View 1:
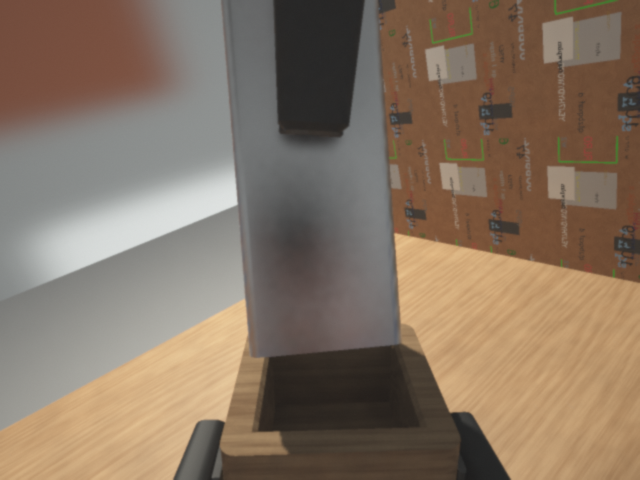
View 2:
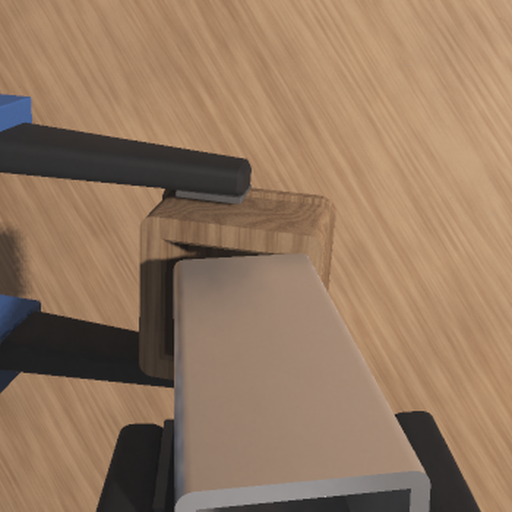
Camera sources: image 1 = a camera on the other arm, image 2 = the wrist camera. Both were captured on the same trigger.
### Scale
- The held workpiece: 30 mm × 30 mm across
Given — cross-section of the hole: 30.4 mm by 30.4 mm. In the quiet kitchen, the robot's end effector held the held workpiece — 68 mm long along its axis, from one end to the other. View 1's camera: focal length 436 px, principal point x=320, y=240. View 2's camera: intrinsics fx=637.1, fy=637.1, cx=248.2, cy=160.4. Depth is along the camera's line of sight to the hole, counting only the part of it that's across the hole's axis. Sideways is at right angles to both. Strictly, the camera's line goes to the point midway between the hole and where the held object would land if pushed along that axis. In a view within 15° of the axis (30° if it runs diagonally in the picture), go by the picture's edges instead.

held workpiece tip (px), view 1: x=321, y=332
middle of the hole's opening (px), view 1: x=334, y=375
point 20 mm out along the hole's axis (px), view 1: x=334, y=292
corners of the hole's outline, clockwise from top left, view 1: x=271, y=339, x=392, y=336, x=421, y=423, x=257, y=428
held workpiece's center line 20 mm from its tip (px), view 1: x=314, y=244
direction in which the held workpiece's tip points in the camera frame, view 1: [0.08, 1.00, 0.03]
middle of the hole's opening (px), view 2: x=225, y=310
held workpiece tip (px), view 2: x=243, y=319
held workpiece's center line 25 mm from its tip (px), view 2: x=258, y=383
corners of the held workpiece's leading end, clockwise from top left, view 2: x=173, y=260, x=310, y=252, x=308, y=374, x=178, y=384
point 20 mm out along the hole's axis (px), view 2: x=204, y=357
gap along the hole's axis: 0.007 m
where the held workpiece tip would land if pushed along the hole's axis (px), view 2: x=249, y=303
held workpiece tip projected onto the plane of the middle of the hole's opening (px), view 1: x=322, y=360

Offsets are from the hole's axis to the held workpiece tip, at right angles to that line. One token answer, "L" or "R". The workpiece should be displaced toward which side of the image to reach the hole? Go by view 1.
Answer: R

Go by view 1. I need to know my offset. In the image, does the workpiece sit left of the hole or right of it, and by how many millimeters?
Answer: Left of it, 3 mm

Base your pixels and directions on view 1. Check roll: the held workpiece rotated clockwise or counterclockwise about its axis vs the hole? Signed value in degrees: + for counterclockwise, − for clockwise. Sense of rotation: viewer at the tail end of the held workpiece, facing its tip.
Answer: 4

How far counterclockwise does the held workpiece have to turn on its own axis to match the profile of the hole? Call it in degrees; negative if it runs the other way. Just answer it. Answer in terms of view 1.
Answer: -4

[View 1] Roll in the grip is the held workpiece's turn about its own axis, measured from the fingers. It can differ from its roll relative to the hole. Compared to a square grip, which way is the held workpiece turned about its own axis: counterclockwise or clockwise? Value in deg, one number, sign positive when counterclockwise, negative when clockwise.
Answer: -1

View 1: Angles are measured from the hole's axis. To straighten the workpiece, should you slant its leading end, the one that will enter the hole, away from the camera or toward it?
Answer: away

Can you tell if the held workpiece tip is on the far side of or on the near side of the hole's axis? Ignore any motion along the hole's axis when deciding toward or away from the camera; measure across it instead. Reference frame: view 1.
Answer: far side

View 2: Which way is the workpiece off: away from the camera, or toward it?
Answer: toward

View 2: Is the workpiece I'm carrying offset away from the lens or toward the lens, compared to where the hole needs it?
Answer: It's offset toward the lens.
